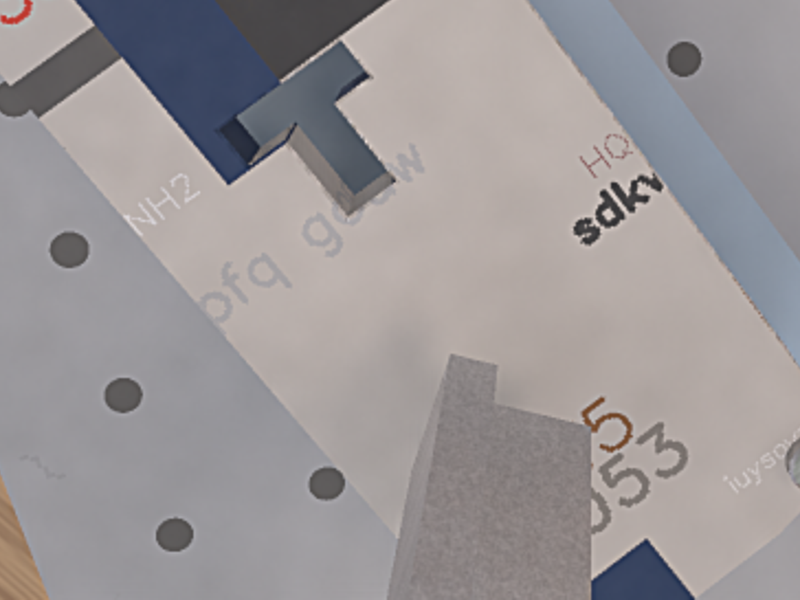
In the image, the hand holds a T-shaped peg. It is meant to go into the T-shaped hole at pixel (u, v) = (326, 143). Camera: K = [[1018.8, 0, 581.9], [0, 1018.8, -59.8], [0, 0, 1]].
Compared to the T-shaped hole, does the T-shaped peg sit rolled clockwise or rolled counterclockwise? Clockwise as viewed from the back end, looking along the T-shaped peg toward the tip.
Counterclockwise
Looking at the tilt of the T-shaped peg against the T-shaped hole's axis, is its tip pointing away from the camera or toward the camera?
Toward
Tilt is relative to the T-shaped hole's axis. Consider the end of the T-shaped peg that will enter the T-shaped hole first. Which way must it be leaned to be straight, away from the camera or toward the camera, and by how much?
Away from the camera, 16.5°
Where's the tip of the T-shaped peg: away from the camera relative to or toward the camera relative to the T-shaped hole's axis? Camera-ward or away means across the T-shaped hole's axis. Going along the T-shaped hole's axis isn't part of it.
Away
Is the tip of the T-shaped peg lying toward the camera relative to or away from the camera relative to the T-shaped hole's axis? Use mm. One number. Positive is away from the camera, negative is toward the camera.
24.8
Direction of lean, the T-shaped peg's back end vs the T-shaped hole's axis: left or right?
Left
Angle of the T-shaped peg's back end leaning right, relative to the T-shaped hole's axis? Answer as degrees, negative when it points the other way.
-5.1
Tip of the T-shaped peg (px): (506, 430)
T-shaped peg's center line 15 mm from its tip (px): (493, 566)
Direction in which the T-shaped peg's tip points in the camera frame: [0.01, -0.37, 0.93]
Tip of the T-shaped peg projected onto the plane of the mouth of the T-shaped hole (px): (501, 365)
